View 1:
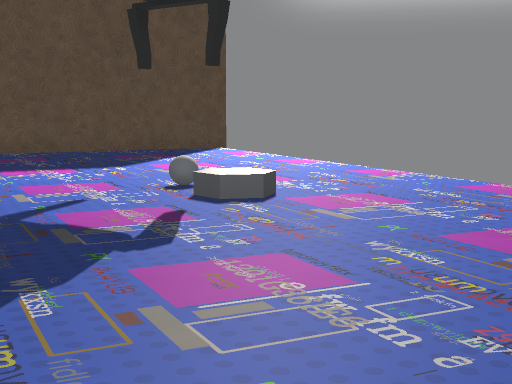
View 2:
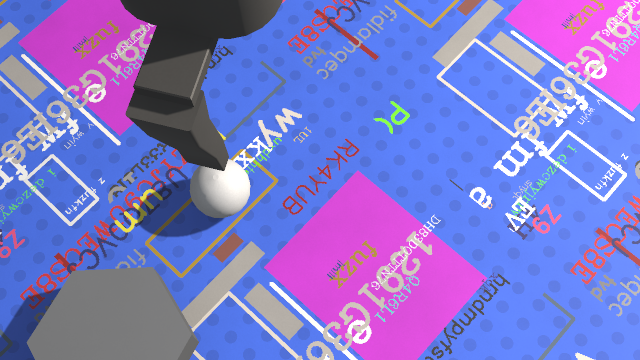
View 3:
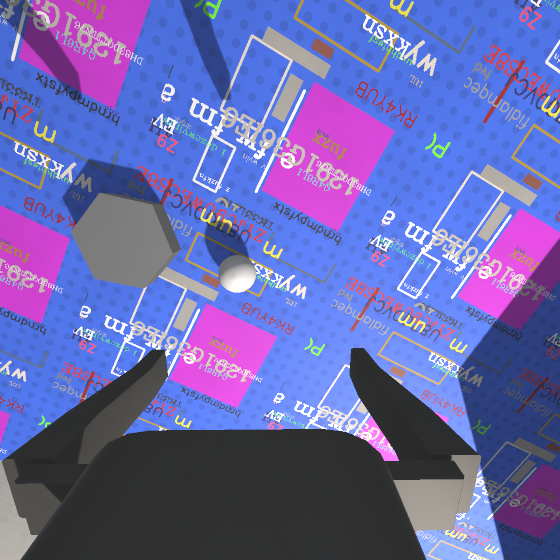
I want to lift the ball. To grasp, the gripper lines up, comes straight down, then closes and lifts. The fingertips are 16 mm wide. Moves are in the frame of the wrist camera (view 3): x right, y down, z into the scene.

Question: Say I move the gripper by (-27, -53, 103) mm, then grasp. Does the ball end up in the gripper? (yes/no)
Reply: yes

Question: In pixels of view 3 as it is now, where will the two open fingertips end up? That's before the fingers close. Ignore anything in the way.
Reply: (181, 269) and (291, 269)

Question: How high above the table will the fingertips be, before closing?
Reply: 18 mm

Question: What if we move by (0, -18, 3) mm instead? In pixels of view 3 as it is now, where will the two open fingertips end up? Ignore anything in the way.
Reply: (168, 329) and (348, 328)

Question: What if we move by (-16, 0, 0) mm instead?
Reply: (136, 363) and (320, 362)
